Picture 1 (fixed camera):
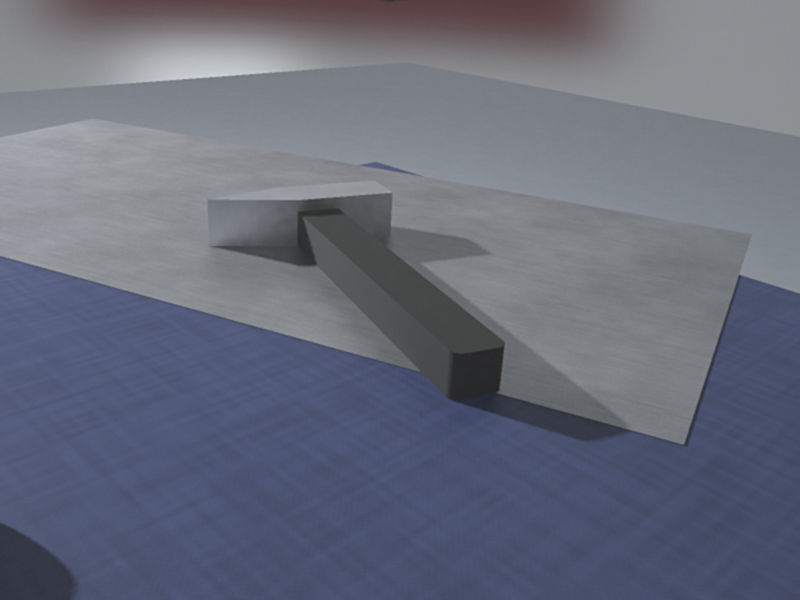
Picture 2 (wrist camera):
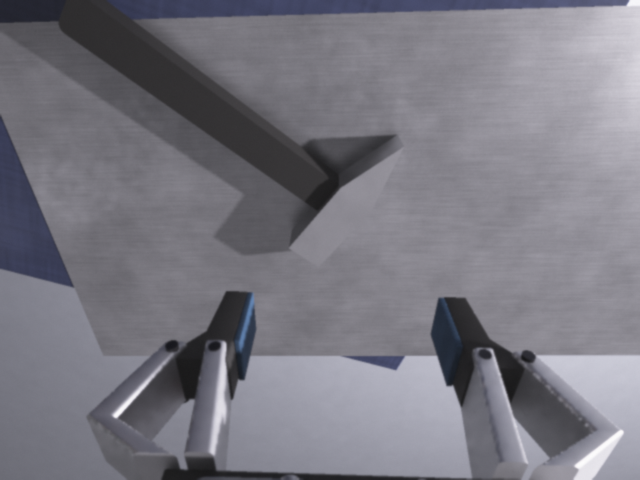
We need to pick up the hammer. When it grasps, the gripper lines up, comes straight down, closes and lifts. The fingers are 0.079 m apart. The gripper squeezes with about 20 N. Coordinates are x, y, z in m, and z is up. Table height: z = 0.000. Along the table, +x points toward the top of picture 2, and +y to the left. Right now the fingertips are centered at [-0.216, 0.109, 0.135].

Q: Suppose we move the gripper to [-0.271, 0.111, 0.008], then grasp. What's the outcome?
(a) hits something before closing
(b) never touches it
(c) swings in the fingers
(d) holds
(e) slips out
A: e

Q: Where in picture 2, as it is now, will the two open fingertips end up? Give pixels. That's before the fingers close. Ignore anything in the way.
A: [284, 258] and [384, 261]

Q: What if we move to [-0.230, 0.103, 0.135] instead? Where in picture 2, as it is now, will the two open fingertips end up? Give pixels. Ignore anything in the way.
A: [271, 335] and [442, 340]

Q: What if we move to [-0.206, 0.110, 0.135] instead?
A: [249, 293] and [433, 299]
